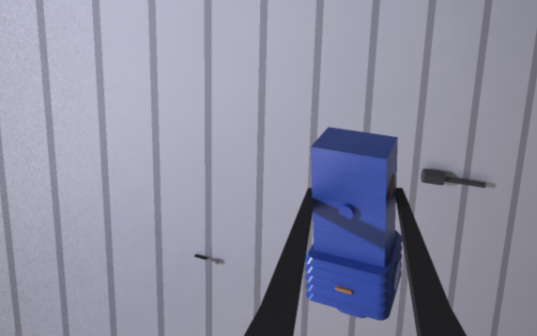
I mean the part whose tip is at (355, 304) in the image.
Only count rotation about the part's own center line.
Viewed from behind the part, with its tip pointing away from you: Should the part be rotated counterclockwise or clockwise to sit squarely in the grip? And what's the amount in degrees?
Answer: 18 degrees counterclockwise

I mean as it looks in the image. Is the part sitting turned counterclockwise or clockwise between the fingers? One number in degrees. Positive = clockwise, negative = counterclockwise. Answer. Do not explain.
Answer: 18
